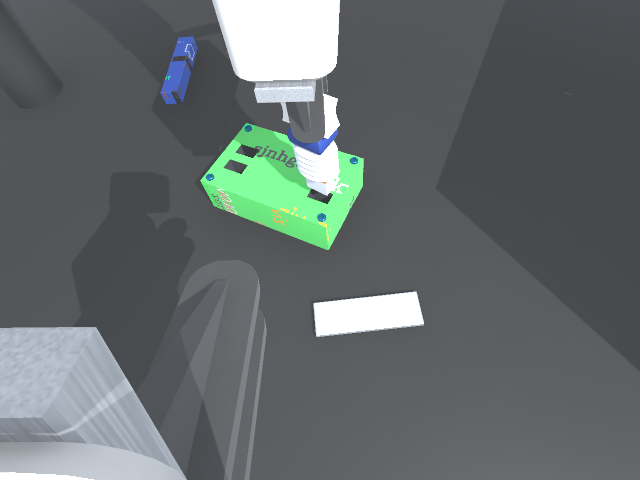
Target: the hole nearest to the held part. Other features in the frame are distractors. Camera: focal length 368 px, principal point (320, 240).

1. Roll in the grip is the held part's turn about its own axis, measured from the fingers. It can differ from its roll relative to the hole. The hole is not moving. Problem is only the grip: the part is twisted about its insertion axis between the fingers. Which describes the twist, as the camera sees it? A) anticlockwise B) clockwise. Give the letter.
B
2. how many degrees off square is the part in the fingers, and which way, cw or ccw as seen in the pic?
31° cw
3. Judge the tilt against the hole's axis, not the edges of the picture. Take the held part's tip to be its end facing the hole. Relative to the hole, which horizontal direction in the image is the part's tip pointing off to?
Right
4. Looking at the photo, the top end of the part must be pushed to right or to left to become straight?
right
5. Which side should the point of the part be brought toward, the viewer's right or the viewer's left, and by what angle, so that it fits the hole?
The viewer's left, 2°
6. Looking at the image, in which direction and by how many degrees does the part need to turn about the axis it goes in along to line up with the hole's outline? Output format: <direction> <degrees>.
counterclockwise 8
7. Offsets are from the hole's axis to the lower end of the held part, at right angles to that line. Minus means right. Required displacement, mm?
2 mm
